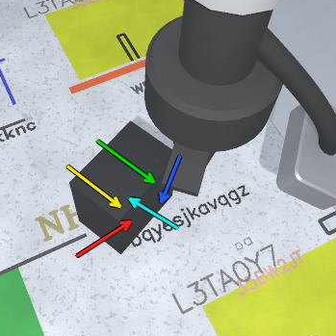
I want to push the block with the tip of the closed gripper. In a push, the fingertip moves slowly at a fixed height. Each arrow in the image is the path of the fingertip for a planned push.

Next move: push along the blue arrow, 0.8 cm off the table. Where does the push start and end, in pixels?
From (179, 156) to (161, 201)

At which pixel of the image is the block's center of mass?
(125, 189)

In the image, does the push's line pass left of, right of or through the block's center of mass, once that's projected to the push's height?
Right of it

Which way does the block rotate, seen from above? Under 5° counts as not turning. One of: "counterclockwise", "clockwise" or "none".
clockwise
